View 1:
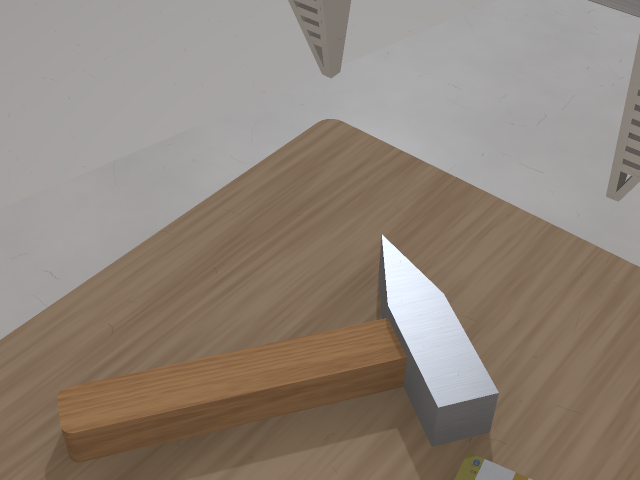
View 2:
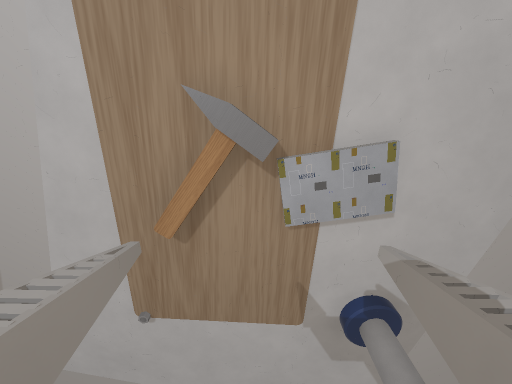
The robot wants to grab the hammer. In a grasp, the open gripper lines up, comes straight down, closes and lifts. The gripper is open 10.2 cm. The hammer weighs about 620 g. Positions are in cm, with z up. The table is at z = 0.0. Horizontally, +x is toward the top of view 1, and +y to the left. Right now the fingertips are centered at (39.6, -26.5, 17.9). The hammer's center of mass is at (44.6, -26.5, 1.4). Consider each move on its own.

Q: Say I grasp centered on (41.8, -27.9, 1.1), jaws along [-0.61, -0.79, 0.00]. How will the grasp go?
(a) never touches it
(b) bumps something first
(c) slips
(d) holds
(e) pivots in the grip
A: b

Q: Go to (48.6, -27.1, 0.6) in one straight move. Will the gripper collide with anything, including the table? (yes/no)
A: no
